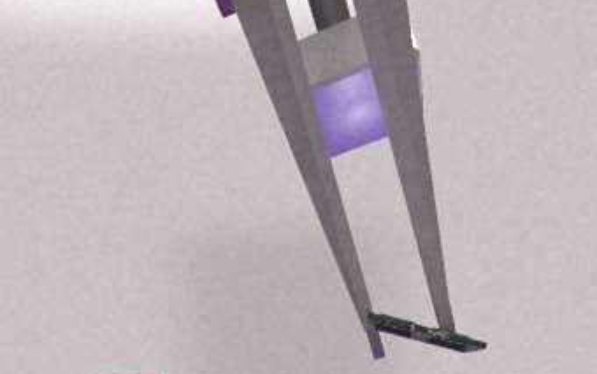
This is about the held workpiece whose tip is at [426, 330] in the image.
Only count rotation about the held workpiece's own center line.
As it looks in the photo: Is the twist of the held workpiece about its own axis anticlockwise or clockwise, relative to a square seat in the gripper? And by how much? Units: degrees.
clockwise, 31.8°
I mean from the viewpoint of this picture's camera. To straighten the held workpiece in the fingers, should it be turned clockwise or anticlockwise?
anticlockwise
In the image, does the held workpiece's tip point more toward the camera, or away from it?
toward
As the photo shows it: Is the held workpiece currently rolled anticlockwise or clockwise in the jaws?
clockwise
